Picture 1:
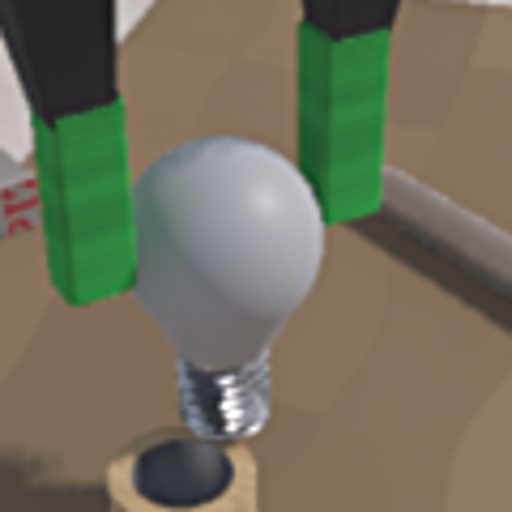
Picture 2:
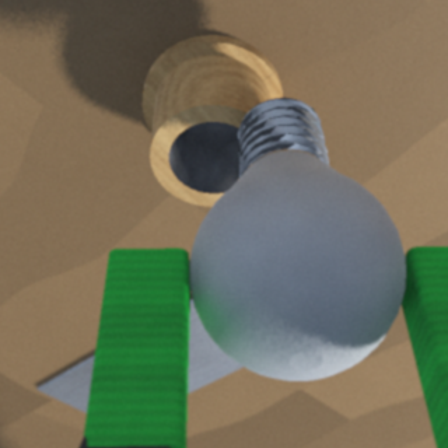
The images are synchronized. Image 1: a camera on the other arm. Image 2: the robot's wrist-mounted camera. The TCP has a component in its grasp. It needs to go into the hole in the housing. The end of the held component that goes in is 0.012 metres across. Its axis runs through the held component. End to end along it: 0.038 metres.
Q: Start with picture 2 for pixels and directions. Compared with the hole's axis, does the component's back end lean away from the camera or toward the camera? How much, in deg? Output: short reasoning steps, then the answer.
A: If it were straight, the component would be seen about 36° from end-on
It's seen about 36° from end-on
Its back end leans 36 - 36 = 0°
Final answer: 0°

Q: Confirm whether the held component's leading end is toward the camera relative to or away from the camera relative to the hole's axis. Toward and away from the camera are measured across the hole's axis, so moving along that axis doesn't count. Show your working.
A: Picture 2: leading end at (279, 132), hole at (213, 159)
Picture 1: leading end at (224, 413), hole at (182, 473)
Let g be the gap along the axis, d the offset away from picture 2's camera, and s the offset to the right in picture 2
s ≈ 9.7 mm
In picture 2 it looks -3.8 mm out along the axis: 0.62 g + 0.78 d - 0.06 s = -3.8
In picture 1 it looks 7.5 mm out along the axis: 0.74 g - 0.58 d + 0.33 s = 7.5
Solving: g = 1.6 mm, d = -5.4 mm
Final answer: toward
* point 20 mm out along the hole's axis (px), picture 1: (175, 346)
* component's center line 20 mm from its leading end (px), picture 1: (221, 286)
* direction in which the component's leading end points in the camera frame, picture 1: [0.04, 0.74, 0.67]
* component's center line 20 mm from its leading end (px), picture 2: (291, 233)
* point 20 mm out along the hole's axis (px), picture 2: (214, 258)
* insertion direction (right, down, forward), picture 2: [-0.03, -0.76, 0.64]
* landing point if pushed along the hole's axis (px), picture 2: (278, 125)
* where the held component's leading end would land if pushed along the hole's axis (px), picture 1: (224, 423)
